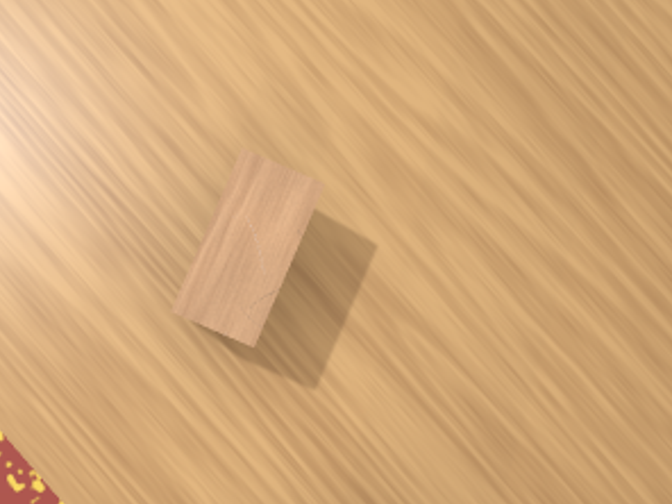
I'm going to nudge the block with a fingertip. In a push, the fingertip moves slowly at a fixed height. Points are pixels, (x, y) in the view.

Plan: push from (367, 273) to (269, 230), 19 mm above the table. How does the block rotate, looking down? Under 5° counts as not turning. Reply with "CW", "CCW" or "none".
CCW
